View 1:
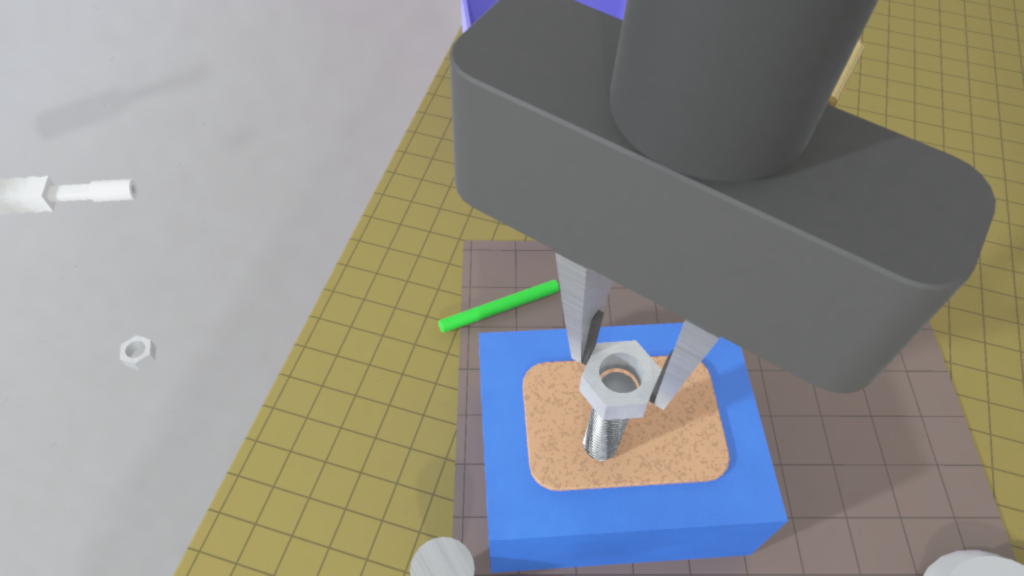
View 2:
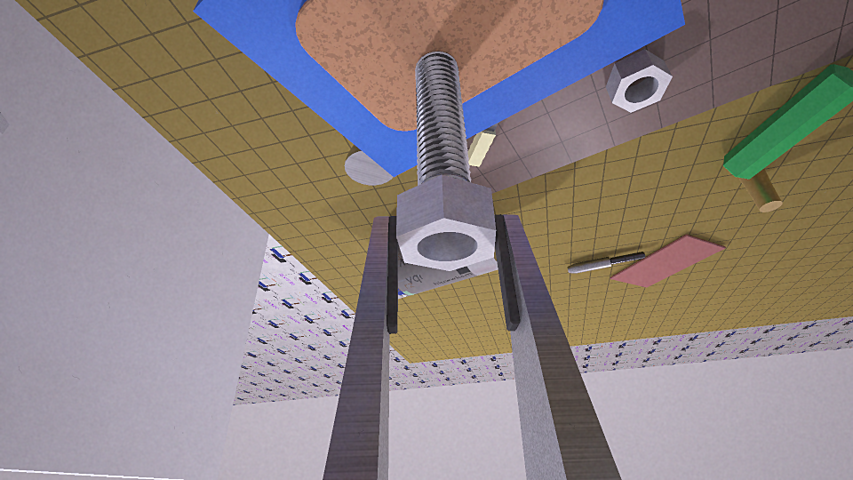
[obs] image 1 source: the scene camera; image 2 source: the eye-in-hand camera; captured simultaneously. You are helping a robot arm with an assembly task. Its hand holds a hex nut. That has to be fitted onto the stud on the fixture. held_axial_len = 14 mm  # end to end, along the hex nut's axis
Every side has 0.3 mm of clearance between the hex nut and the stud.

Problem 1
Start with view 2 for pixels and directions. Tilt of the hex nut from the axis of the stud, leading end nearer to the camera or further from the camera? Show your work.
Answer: Leading end at (445, 206)
10 mm back along its center line: (446, 236)
If it were straight, that would be at (447, 235)
The difference has a component of 0.8 px further from the camera
At about 1.98 px/mm, that's 0.8 / 1.98 = 0.4 mm
Its back end leans asin(0.4 / 10) = 2° that way, so its leading end points nearer to the camera
Final answer: nearer
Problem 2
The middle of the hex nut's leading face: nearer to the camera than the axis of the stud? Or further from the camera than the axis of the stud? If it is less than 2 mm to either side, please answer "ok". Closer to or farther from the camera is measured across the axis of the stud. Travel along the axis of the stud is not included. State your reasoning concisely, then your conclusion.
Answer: View 2: leading end at (445, 206), stud at (444, 193)
View 1: leading end at (617, 387), stud at (617, 388)
Let g be the gap along the axis, d the offset away from view 2's camera, and s the offset to the right in view 2
s ≈ 0.0 mm
In view 2 it looks 3.7 mm out along the axis: 0.78 g + 0.63 d = 3.7
In view 1 it looks 0.4 mm out along the axis: 0.46 g - 0.88 d - 0.12 s = 0.4
Solving: g = 3.6 mm, d = 1.4 mm
Final answer: ok
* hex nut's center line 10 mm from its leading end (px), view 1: (620, 376)
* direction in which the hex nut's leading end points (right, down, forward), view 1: [0.01, 0.53, 0.85]
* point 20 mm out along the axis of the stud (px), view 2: (448, 252)
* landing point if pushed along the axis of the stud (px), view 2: (444, 196)
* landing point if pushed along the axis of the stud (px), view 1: (616, 391)
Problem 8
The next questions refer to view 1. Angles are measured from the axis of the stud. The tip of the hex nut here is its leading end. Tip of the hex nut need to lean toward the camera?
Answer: Yes
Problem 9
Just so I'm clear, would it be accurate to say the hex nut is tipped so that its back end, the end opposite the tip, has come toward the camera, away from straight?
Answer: Yes
